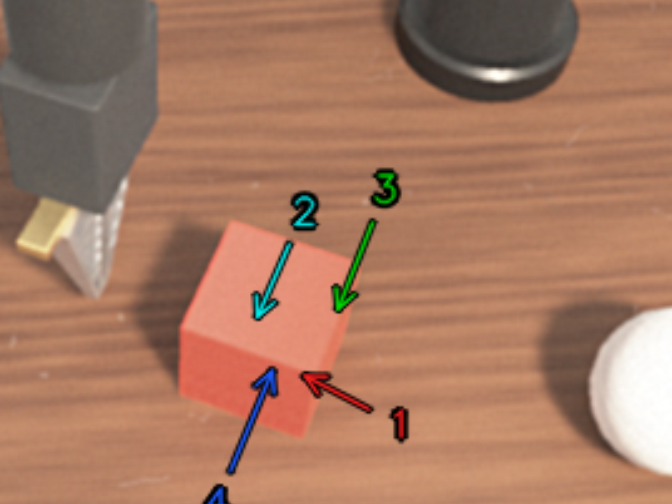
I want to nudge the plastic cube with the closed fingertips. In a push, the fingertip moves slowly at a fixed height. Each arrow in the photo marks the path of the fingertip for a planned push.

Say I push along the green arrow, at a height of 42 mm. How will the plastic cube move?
It slides, and turns clockwise by about 25° (seen from above).
